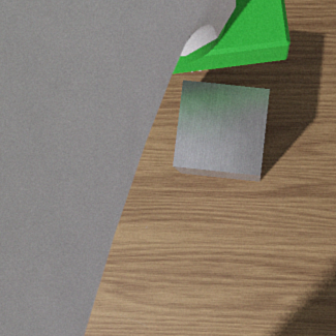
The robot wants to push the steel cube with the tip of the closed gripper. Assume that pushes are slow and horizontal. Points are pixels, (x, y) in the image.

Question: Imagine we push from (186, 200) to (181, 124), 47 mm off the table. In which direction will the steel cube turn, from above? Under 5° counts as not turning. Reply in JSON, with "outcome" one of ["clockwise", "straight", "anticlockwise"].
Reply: {"outcome": "clockwise"}
